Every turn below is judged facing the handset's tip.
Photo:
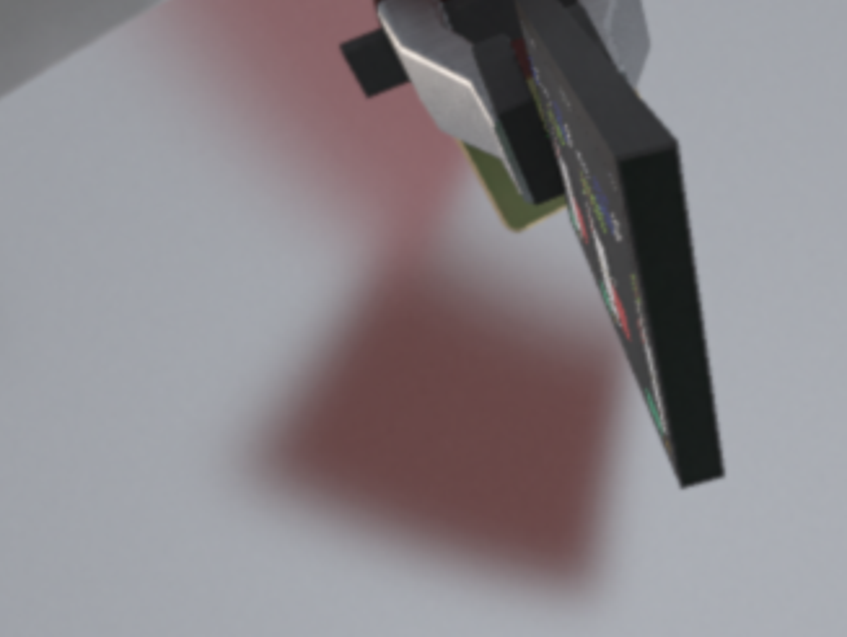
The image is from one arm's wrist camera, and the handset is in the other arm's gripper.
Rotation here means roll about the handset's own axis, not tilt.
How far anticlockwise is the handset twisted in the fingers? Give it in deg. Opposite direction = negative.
-7.4
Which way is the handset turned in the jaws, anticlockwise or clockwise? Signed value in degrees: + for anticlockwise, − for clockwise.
-7.4
